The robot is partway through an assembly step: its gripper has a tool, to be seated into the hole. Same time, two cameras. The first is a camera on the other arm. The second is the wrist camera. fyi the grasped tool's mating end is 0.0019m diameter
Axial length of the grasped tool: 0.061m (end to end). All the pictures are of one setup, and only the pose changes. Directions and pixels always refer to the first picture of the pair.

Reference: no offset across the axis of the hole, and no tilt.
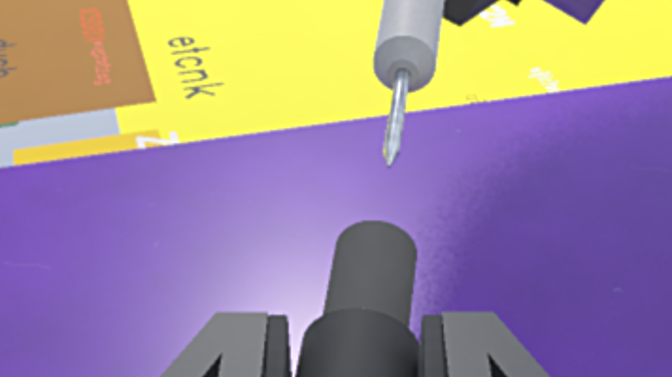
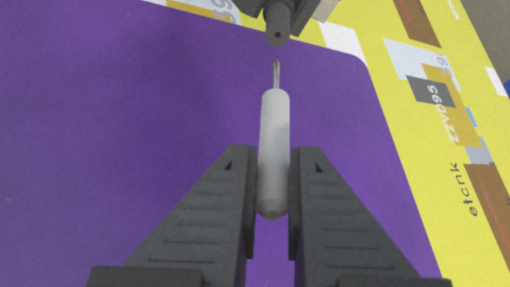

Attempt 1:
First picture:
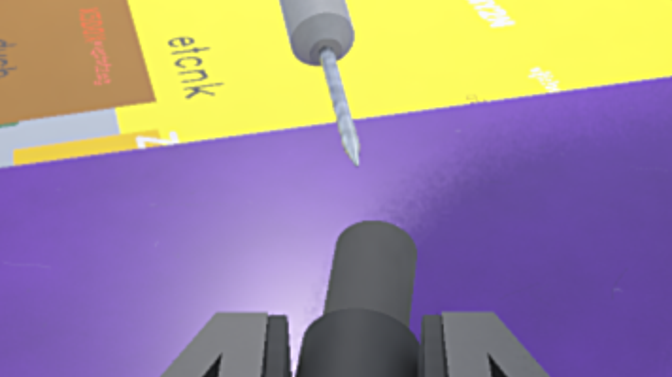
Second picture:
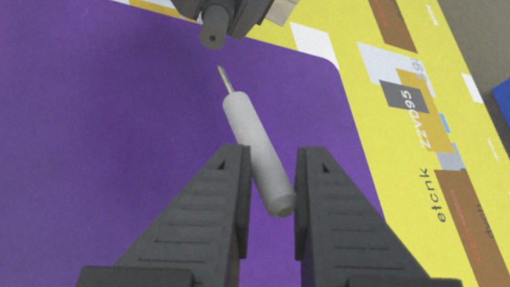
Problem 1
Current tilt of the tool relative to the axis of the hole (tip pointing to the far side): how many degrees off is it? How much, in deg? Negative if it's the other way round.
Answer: 8
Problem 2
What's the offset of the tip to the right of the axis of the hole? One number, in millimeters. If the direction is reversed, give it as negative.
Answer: -3.6
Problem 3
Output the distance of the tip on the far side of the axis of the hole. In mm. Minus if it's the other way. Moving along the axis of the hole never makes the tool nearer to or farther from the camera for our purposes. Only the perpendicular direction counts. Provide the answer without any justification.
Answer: -0.2
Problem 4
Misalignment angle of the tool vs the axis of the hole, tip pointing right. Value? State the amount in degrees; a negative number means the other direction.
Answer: 19
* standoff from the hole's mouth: 13.1 mm
